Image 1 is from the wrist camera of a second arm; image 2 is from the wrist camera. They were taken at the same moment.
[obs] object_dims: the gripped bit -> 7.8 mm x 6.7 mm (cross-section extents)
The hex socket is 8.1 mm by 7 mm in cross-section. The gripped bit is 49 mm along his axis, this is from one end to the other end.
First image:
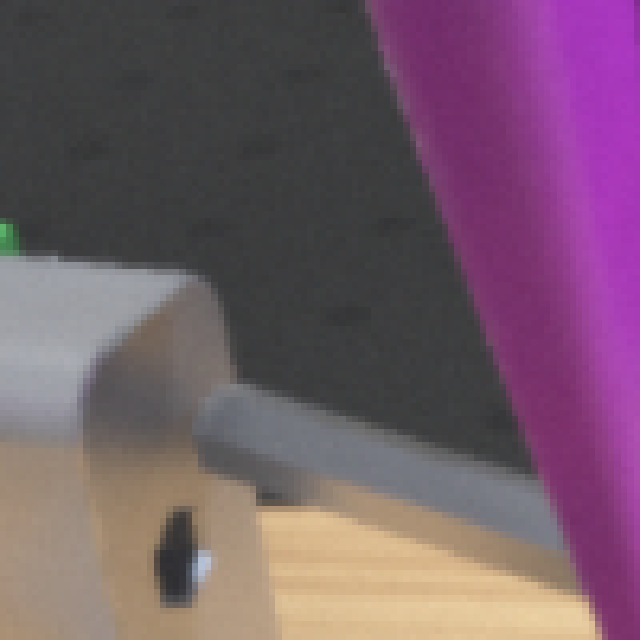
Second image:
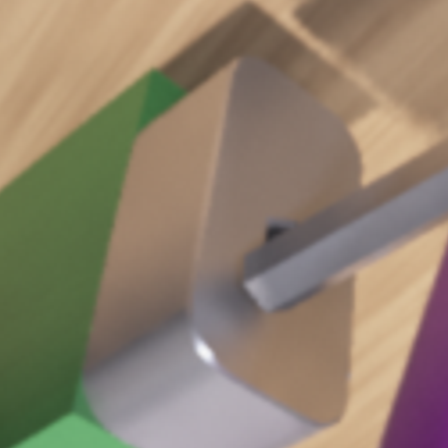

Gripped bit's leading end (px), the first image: [215, 425]
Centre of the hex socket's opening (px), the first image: [182, 557]
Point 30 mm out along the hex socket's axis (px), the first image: [520, 608]
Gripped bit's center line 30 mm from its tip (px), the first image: [538, 531]
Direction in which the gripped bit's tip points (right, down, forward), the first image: [-0.85, -0.31, 0.43]
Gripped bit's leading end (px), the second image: [261, 285]
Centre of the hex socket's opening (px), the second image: [292, 251]
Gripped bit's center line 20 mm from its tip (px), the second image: [410, 200]
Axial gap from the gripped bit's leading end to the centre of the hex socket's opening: 2.0 mm
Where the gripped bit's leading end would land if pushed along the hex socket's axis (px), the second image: [249, 293]
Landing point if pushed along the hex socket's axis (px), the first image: [193, 422]
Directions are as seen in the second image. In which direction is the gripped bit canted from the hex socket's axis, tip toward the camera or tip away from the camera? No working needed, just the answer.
Toward
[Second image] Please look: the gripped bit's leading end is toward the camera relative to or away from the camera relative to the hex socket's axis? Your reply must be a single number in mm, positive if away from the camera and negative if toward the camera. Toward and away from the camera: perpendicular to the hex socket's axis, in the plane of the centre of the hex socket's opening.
-10.9
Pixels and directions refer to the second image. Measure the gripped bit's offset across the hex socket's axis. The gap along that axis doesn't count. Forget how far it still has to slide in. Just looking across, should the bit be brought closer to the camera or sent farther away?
farther away
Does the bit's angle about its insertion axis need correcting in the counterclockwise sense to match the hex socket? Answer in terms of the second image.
No.
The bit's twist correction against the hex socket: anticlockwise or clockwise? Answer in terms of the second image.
The twist correction is clockwise.
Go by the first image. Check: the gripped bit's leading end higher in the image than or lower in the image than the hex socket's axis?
Higher
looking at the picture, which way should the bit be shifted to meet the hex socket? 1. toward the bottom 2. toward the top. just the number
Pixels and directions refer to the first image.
1
